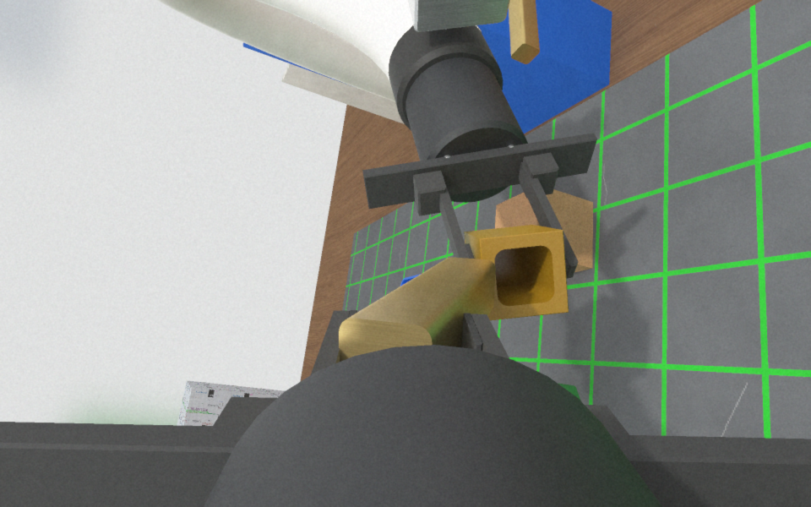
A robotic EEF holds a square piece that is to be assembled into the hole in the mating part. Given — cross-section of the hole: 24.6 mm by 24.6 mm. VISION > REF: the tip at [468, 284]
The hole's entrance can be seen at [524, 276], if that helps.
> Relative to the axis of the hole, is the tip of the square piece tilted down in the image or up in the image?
Up

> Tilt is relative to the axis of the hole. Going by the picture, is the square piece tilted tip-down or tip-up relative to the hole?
tip-up

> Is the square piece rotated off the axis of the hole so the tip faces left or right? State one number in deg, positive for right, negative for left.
18.9

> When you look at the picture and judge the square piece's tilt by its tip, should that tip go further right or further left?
The tip should go further left.

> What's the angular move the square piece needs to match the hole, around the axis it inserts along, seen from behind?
7.6 degrees counterclockwise

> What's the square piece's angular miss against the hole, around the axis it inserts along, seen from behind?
7.6 degrees clockwise

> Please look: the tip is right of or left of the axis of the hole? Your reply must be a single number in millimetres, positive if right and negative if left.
-24.9

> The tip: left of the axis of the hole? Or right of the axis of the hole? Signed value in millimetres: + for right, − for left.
-24.9

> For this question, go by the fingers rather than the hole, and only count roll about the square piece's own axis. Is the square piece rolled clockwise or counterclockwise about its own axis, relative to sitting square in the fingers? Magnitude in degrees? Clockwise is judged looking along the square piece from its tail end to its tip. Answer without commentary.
0.4 degrees counterclockwise

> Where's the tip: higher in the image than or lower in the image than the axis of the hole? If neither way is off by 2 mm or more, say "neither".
Lower

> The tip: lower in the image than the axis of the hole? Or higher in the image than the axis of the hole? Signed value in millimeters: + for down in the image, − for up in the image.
2.8

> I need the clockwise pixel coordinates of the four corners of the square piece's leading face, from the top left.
[443, 256], [496, 260], [493, 313], [441, 307]

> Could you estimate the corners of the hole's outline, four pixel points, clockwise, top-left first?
[493, 250], [551, 244], [555, 301], [498, 307]

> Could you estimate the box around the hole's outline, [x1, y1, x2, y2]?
[493, 244, 555, 307]

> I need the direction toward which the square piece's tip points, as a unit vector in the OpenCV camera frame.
[0.31, -0.13, 0.94]

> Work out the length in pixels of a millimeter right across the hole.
2.3

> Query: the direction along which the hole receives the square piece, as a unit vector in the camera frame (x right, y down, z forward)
[-0.02, -0.11, 0.99]

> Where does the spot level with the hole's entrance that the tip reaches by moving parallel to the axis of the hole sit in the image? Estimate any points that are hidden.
[466, 282]

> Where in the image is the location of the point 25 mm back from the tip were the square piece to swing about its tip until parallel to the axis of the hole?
[477, 295]

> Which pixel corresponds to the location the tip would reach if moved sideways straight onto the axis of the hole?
[527, 277]
